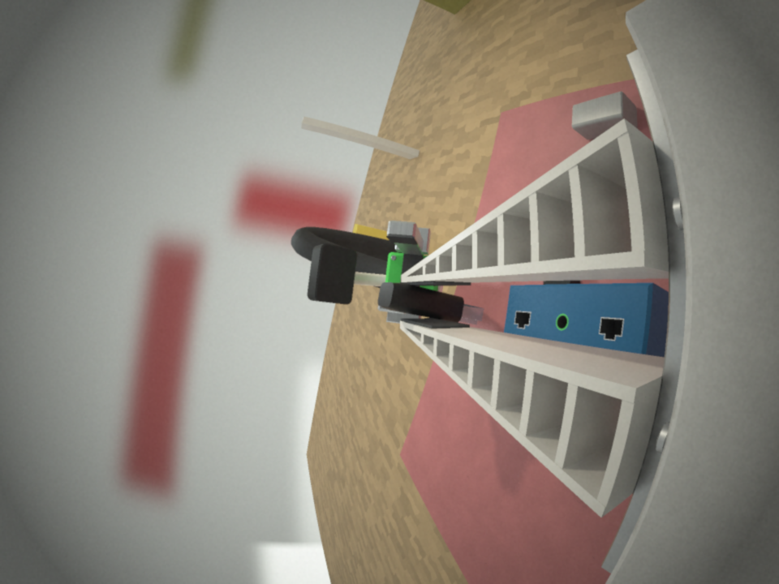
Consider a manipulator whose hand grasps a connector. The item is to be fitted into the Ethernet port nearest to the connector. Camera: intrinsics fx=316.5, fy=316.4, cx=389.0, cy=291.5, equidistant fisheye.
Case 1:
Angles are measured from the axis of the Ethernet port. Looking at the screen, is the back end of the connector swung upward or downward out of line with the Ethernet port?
upward

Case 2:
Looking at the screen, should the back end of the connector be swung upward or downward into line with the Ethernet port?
downward

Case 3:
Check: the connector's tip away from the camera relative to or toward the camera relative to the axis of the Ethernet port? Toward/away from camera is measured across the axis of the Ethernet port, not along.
toward

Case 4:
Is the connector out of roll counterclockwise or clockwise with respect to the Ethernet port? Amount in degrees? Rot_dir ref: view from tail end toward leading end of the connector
0 degrees

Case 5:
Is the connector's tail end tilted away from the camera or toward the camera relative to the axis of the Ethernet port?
toward

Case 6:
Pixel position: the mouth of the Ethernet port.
(522, 318)

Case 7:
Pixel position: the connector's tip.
(475, 313)

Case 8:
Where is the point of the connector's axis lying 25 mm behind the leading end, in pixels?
(437, 305)

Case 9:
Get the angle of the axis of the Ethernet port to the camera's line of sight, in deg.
45

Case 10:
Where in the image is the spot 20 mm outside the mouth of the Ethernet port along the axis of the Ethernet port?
(498, 313)

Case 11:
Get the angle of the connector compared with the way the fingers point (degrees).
83

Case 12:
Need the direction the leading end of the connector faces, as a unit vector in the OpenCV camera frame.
[0.88, 0.20, 0.43]

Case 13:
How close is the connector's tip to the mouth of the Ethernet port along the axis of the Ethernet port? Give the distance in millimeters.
38.3 mm

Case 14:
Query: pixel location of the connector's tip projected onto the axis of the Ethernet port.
(472, 309)

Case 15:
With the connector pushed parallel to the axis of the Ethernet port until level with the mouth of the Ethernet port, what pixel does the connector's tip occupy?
(526, 322)
